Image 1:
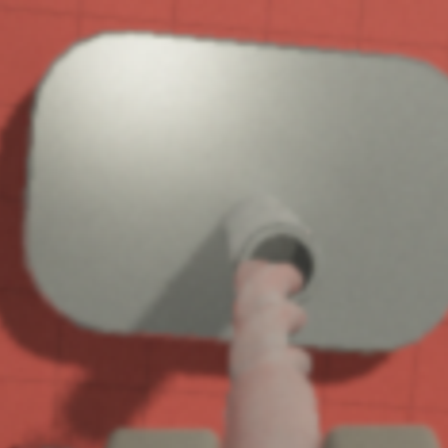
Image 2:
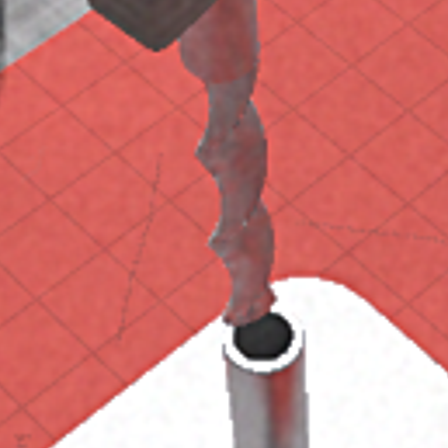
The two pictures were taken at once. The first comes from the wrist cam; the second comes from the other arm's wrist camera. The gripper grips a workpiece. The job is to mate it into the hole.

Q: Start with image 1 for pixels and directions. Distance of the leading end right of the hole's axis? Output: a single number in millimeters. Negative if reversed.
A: -2.1

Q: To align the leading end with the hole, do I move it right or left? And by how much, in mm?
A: 2.1 mm right

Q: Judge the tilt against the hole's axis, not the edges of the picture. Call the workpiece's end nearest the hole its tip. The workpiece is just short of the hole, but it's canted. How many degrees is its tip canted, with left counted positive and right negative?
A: -4°

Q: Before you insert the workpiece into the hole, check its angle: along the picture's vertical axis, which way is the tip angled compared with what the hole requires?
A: Up

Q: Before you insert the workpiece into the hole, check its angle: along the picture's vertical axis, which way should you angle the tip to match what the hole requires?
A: Down

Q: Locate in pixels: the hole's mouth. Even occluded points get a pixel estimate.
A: (280, 266)

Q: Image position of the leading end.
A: (268, 278)

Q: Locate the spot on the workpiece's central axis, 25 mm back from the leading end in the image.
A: (269, 330)

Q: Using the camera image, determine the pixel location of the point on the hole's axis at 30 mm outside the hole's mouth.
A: (305, 307)

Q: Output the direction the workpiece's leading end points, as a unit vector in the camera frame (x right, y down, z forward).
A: [0.01, -0.28, 0.96]

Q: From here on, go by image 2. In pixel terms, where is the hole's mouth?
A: (263, 336)

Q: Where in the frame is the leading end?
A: (248, 309)

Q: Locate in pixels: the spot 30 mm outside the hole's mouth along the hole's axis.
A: (251, 185)

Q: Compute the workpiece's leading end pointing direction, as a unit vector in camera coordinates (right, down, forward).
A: [-0.04, 0.48, 0.87]

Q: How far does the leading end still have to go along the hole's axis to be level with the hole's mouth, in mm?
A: 8.5 mm

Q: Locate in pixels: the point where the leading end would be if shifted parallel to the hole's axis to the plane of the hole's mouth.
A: (252, 348)

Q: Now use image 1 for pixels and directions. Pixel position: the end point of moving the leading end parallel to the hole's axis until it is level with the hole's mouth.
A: (263, 268)
